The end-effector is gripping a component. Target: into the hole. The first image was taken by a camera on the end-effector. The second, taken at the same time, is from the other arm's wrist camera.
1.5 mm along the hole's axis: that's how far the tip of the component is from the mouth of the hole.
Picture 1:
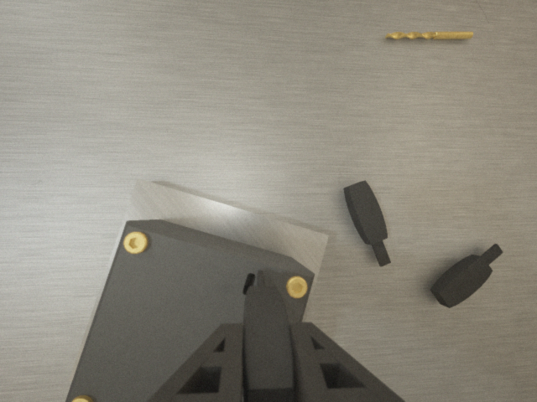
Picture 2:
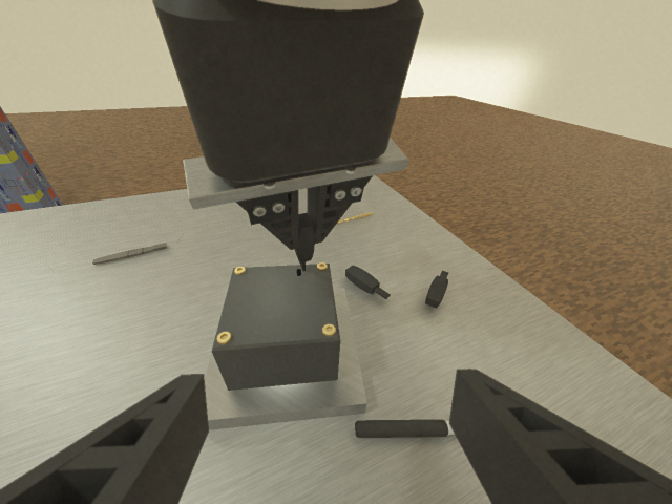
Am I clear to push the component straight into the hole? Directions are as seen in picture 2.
Not yet. Swing the component's rear end 16.2° away from the camera, pivoting on its tip. Roll it 16.5° clockwise, as seen from its rear end. Shift the component 2.8 mm left and 2.9 mm toward the camera. Then slide it straight in.
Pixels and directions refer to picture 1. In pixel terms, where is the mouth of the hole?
(249, 284)
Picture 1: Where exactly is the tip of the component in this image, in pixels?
(260, 278)
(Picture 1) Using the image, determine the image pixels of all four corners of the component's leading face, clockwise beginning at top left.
(257, 269), (263, 269), (262, 287), (257, 287)
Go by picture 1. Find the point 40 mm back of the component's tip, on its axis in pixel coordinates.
(268, 385)
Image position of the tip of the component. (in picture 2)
(303, 267)
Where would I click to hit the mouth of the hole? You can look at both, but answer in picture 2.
(299, 272)
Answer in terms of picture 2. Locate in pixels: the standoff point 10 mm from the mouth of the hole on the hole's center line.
(298, 260)
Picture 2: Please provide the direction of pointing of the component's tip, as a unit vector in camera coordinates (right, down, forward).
[-0.10, 0.59, 0.80]
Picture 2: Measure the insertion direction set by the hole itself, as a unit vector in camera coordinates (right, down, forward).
[-0.03, 0.79, 0.61]
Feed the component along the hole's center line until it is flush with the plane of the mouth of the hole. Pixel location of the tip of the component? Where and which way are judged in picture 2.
(303, 269)
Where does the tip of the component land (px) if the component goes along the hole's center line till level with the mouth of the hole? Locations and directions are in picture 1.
(259, 277)
